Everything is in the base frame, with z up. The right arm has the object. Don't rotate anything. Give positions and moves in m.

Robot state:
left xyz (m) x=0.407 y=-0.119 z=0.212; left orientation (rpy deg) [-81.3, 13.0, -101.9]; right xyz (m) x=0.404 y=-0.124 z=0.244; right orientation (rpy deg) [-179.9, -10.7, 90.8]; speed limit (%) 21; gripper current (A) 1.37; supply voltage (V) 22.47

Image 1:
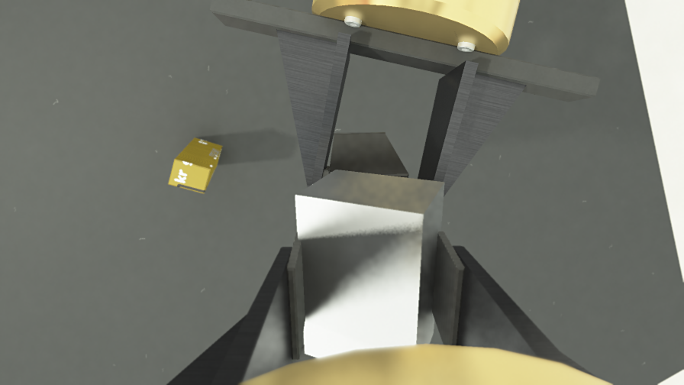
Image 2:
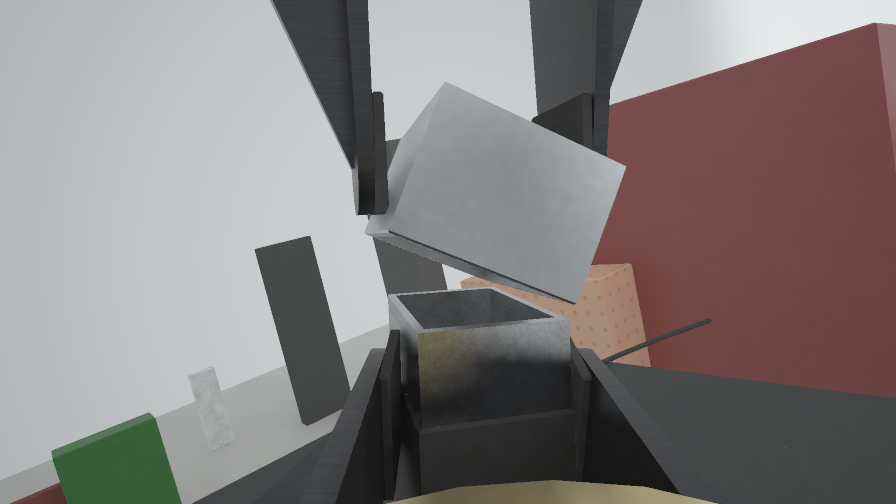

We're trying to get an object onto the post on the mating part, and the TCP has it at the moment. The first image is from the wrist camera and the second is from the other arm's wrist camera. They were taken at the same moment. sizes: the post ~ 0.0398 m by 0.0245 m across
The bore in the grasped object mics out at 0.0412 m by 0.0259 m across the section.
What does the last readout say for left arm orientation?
[-81.3, 13.0, -101.9]
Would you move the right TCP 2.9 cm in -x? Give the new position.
x=0.375 y=-0.124 z=0.244
